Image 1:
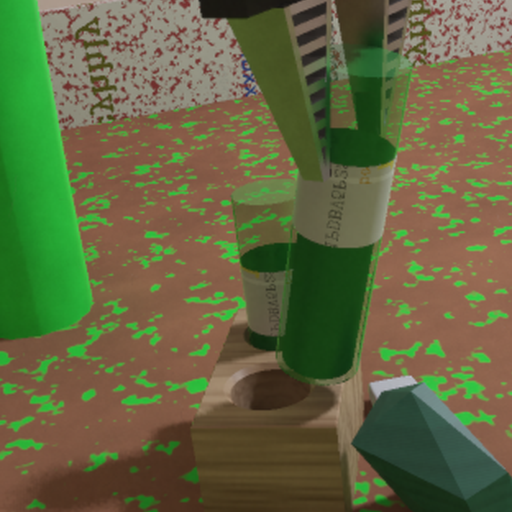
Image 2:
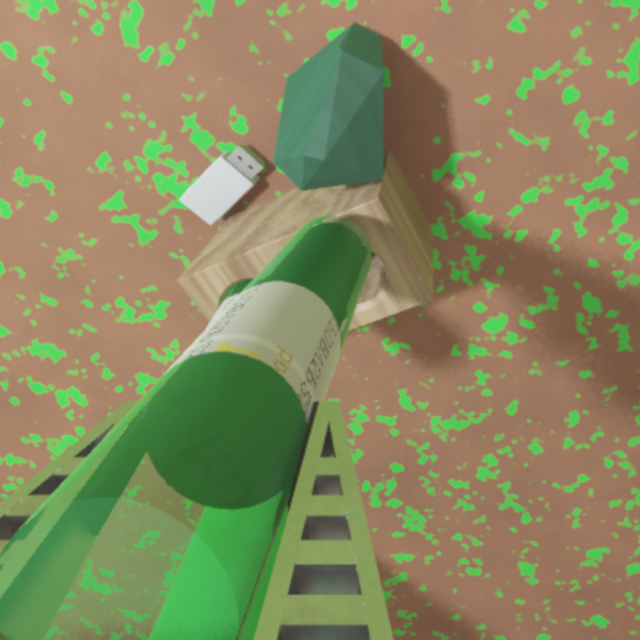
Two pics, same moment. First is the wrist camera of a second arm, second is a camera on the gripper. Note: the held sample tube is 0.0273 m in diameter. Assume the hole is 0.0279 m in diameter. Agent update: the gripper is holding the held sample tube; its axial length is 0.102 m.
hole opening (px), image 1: [269, 384]
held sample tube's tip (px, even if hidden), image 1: [316, 361]
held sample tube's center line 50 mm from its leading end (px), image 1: [337, 227]
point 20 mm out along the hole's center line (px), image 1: [263, 333]
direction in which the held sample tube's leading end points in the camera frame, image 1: [-0.08, 0.85, 0.52]
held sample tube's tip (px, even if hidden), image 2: [331, 254]
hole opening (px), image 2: [347, 277]
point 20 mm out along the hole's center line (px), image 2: [337, 317]
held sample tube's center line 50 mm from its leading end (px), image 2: [280, 339]
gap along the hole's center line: 0.0120 m
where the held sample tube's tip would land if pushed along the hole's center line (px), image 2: [339, 234]
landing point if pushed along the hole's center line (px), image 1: [320, 393]
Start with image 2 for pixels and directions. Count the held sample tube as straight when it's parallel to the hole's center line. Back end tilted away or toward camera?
toward
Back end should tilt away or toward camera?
away
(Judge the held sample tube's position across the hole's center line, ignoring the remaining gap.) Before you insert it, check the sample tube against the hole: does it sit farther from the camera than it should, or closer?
Closer
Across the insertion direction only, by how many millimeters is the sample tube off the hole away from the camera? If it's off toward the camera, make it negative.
-17.1 mm
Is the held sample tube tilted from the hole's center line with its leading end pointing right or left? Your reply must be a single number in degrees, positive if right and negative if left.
5
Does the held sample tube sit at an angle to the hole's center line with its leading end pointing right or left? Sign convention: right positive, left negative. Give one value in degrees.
5
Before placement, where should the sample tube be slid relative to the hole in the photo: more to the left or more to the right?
It should be slid more to the right.
